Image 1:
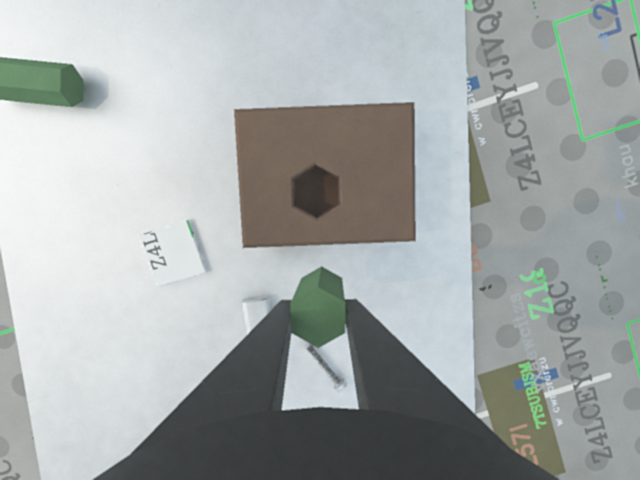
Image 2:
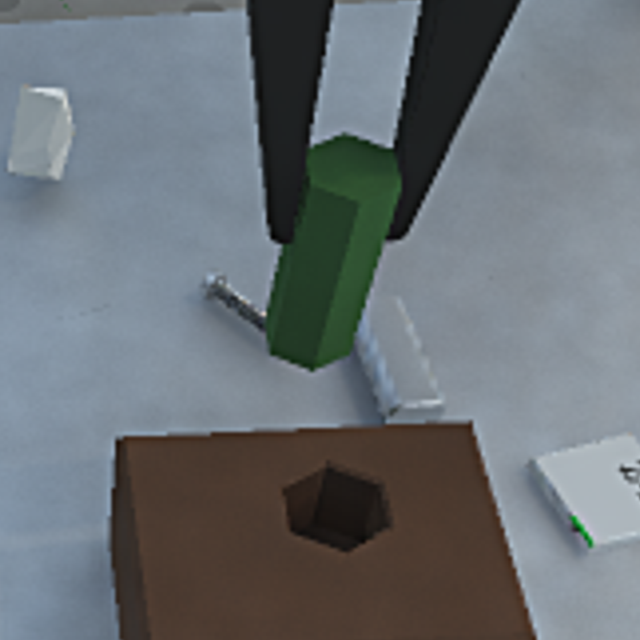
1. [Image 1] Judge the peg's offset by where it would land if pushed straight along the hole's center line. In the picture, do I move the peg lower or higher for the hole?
Move it higher in the picture.

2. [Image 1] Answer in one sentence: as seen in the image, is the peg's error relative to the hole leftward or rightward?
Its error is rightward.

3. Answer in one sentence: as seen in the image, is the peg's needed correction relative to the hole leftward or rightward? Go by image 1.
Its needed correction is leftward.

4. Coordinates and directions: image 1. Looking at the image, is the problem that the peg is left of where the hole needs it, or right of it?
It's right of it.

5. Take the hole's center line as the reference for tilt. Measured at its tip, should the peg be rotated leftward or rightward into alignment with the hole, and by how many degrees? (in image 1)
Leftward, 2°

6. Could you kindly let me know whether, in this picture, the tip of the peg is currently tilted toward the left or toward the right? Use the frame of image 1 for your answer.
The tip is tilted toward the right.

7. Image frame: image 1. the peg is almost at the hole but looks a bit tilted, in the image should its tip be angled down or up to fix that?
its tip should be angled up.

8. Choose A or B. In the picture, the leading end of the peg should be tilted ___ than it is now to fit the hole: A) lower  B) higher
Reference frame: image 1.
B
